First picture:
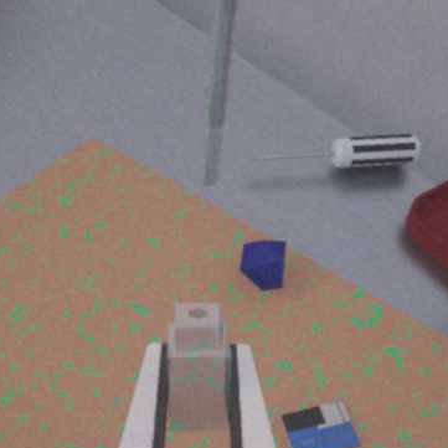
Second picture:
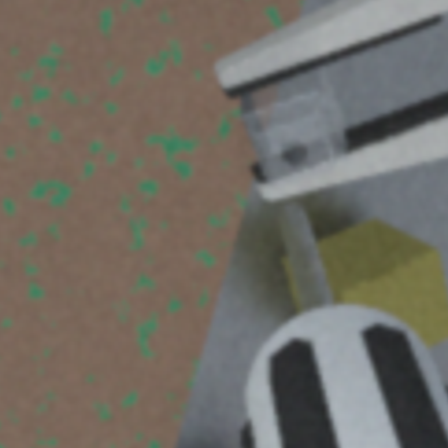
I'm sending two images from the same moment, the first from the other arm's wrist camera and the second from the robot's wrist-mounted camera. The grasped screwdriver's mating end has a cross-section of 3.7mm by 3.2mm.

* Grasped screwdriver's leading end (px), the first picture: [206, 182]
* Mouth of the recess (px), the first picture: [198, 313]
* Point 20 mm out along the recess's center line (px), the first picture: [198, 212]
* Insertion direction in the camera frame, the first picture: [-0.01, 0.89, 0.45]
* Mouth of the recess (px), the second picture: [294, 153]
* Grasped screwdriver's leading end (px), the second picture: [292, 215]
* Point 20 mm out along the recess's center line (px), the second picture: [295, 208]
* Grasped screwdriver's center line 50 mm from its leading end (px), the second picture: [331, 354]
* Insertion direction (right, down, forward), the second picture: [-0.09, -0.55, 0.83]
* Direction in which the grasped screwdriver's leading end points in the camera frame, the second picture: [-0.17, -0.44, 0.88]
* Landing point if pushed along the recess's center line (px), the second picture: [290, 144]
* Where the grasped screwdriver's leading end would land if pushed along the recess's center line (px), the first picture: [205, 313]
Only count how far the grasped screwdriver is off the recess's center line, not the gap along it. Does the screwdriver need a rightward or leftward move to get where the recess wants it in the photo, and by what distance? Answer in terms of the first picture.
Leftward, 1 mm
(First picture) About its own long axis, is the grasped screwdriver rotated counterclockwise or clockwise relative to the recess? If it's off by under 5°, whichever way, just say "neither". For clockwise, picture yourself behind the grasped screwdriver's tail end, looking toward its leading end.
Clockwise
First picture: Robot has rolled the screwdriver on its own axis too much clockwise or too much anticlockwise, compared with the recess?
clockwise
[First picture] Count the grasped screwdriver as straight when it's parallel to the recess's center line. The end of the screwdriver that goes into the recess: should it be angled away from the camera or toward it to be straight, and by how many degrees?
Toward the camera, 6°
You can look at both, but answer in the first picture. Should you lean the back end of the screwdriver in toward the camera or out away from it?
away
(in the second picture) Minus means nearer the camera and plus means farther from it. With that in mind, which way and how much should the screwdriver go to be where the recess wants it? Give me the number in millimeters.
+1 mm
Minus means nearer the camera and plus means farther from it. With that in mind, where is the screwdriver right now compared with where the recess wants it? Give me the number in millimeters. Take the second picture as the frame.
-1 mm
